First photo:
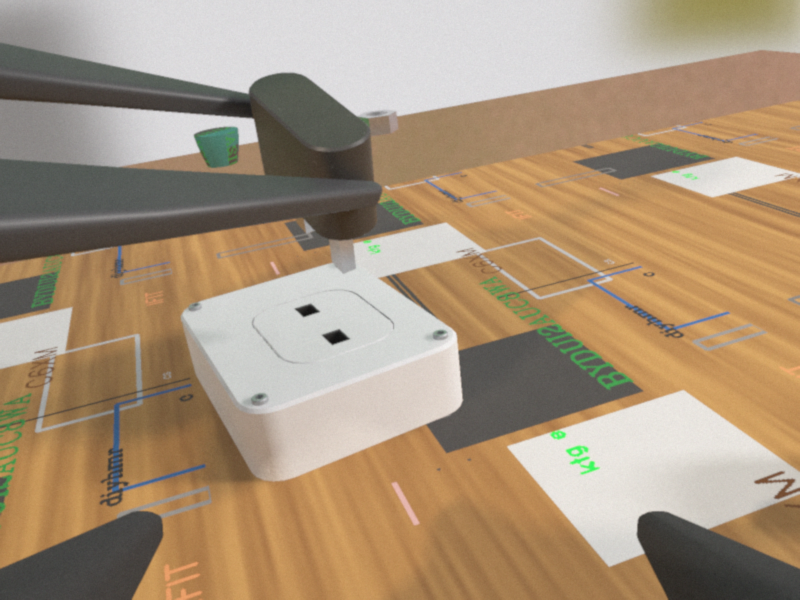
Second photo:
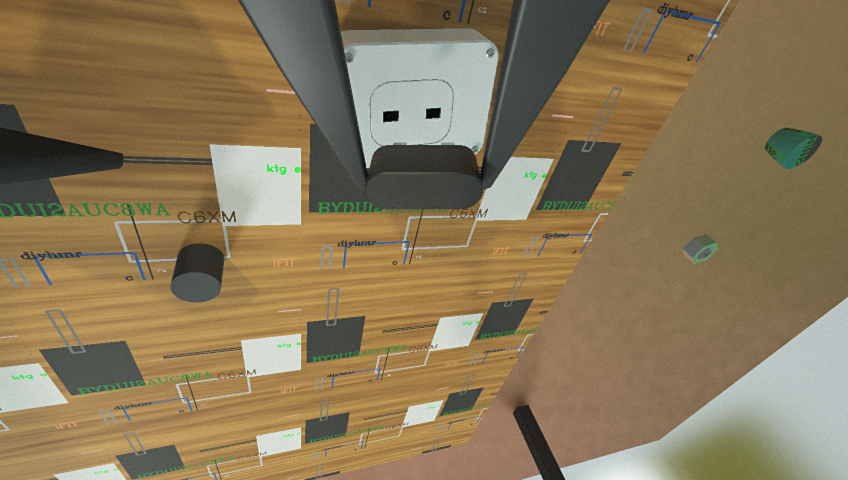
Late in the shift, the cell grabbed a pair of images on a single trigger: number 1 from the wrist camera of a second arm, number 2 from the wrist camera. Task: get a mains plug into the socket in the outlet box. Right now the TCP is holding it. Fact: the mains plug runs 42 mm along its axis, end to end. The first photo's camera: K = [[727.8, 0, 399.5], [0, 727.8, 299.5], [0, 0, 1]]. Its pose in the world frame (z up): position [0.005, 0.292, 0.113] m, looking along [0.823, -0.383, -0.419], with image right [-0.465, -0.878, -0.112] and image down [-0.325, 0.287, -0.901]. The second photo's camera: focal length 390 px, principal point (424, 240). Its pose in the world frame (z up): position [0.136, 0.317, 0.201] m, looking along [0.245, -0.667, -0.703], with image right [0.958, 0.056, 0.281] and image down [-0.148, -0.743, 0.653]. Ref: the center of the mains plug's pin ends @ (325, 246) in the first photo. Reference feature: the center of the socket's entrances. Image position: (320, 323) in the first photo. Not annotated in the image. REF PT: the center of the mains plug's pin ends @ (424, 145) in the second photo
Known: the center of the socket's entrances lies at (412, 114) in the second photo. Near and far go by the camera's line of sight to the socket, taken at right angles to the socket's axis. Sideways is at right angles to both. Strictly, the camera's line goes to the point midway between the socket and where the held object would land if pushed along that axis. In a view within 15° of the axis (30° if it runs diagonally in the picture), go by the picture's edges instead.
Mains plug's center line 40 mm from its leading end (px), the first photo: (307, 115)
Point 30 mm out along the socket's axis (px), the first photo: (303, 225)
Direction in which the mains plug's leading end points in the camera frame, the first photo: [0.04, 0.75, 0.66]
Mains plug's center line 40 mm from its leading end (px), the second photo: (424, 189)
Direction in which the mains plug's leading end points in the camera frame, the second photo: [0.00, -0.61, 0.79]
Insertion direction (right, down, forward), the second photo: [-0.28, -0.65, 0.70]
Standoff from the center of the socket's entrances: 23 mm
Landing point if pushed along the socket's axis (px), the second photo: (411, 124)
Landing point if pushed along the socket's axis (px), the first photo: (337, 318)
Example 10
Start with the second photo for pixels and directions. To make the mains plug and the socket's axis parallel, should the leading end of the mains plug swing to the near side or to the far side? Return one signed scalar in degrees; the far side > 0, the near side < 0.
-12
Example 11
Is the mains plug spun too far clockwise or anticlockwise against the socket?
anticlockwise
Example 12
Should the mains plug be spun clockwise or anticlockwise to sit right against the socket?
clockwise
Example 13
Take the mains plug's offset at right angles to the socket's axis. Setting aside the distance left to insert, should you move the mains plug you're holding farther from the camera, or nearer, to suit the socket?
Nearer
